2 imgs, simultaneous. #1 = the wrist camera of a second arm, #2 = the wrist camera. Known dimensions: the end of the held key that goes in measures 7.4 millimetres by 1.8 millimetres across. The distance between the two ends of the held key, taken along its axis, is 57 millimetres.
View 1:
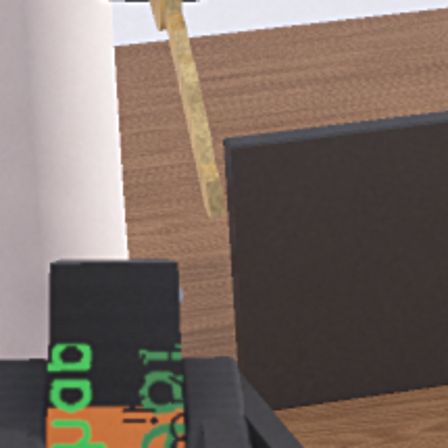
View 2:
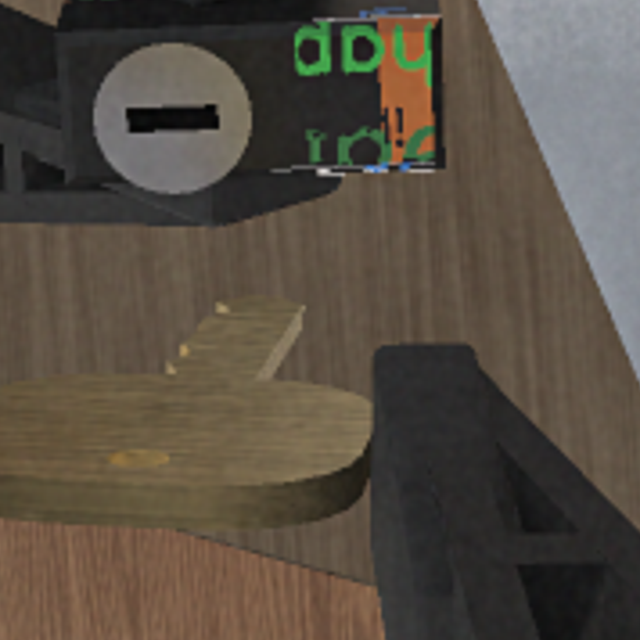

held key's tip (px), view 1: (217, 214)
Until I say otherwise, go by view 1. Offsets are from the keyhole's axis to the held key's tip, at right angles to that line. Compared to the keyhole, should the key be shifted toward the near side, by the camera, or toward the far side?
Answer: Toward the near side, 7.7 mm.
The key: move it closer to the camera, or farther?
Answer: Closer
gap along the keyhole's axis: 15.1 mm
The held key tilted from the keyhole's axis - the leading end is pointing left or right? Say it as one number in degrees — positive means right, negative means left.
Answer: 9
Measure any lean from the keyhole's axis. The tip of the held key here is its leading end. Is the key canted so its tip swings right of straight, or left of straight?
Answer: Right
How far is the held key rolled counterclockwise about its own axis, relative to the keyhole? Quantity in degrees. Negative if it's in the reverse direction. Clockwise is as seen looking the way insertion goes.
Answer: -2
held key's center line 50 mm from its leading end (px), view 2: (144, 471)
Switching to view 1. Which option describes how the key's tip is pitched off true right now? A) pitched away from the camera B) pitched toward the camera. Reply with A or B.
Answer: A
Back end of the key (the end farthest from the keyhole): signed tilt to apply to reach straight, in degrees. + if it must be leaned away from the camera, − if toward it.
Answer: 8°
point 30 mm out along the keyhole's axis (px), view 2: (157, 239)
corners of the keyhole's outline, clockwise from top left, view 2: (126, 108), (217, 104), (219, 129), (127, 133)
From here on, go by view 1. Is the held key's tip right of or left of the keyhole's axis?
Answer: right
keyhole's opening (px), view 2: (172, 118)
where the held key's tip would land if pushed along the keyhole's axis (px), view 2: (263, 242)
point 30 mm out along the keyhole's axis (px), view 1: (120, 79)
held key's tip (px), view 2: (262, 306)
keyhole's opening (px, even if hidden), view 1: (122, 297)
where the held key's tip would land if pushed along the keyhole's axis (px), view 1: (222, 326)
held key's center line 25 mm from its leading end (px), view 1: (178, 35)
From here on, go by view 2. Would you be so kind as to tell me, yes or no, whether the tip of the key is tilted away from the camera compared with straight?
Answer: Yes
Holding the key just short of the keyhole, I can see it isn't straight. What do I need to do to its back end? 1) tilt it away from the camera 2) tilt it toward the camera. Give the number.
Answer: 1
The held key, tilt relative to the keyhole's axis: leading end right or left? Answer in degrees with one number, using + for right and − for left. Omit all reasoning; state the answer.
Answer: 9
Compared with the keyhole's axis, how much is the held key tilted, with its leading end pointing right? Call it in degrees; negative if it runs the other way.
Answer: 9
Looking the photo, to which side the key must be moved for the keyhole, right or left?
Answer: Left
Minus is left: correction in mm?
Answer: -8.5 mm
